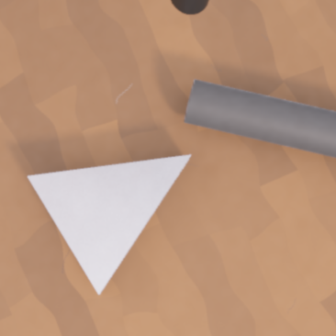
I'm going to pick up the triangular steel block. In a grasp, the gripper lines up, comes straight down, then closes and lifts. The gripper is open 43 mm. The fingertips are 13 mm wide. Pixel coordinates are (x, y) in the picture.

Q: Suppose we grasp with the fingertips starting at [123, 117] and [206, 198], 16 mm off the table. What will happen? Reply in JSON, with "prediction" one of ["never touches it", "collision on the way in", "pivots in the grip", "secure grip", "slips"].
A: {"prediction": "never touches it"}
